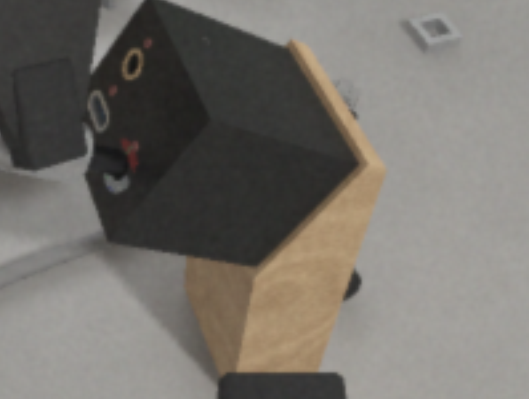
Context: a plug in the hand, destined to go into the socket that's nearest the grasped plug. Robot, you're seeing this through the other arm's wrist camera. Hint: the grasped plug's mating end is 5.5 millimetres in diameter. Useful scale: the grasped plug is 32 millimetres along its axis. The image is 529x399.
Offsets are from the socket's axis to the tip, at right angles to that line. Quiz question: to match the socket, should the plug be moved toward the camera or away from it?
Away from it
